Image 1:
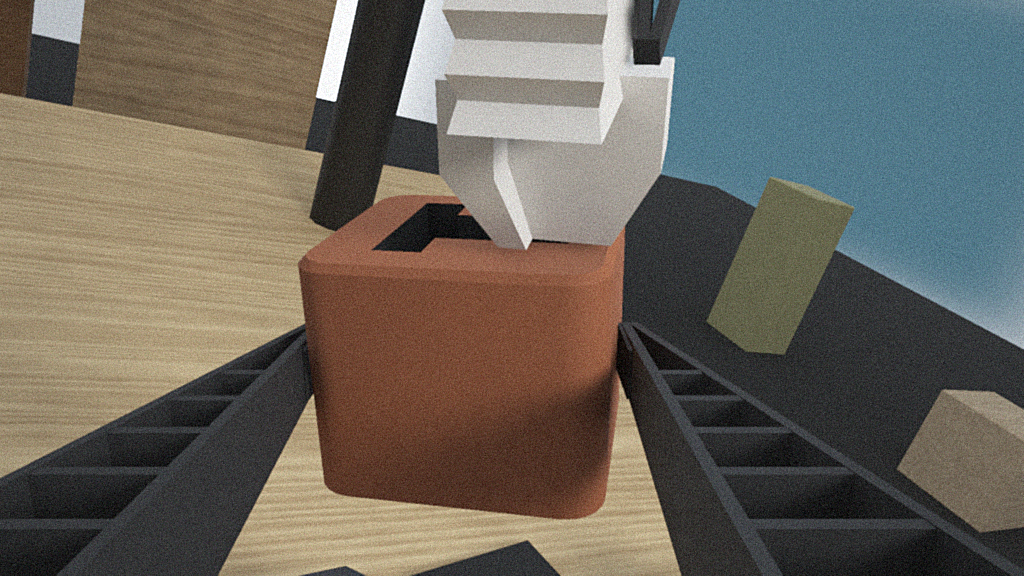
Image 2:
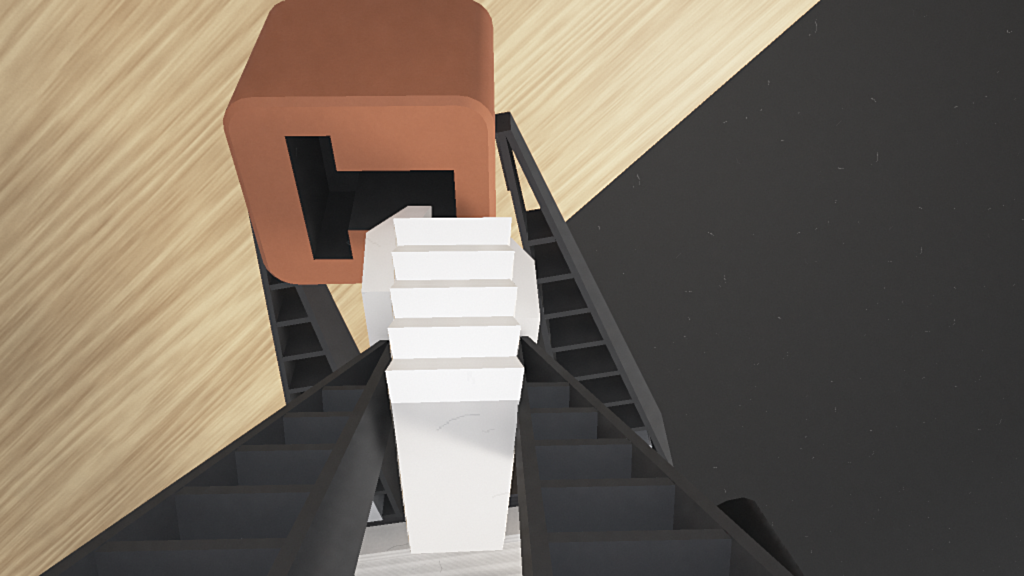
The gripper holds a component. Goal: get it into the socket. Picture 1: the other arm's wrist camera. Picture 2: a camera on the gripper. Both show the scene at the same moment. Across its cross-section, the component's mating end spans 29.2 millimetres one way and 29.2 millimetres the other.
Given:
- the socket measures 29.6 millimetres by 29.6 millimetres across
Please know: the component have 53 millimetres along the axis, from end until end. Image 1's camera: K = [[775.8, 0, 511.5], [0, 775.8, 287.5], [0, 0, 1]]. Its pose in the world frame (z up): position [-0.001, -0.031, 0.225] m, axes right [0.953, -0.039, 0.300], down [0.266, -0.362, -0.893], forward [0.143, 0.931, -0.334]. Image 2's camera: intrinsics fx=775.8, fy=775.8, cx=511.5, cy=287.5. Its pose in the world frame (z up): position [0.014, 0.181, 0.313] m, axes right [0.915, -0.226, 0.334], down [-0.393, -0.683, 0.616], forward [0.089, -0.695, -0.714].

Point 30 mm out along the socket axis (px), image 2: (360, 315)
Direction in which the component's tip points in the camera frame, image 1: [0.00, 0.89, 0.46]
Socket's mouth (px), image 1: (485, 227)

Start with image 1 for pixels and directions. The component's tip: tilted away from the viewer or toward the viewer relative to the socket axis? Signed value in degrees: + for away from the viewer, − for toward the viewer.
6.7

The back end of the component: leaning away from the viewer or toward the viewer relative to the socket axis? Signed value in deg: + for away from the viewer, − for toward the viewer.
-6.7
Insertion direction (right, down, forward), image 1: [0.02, 0.94, 0.35]
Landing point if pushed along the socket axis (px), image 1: (561, 243)
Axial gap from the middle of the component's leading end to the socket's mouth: 2 mm

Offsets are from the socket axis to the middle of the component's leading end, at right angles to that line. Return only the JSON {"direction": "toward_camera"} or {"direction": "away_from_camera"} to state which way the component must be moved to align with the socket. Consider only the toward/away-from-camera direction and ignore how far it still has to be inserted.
{"direction": "away_from_camera"}

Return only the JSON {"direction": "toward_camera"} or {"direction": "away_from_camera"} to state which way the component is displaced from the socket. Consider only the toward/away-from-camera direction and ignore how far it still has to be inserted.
{"direction": "toward_camera"}
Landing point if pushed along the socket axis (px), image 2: (452, 228)
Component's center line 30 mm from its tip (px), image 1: (567, 31)

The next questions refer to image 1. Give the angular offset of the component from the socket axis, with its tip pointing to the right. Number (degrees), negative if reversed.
-0.9
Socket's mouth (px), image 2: (378, 201)
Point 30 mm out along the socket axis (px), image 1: (480, 40)
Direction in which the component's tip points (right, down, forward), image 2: [-0.06, -0.77, 0.63]
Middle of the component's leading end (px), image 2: (452, 235)
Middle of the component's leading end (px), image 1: (561, 231)
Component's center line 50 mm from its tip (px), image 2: (456, 470)

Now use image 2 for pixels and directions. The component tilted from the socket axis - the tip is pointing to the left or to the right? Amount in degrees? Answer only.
Left, 3.0°
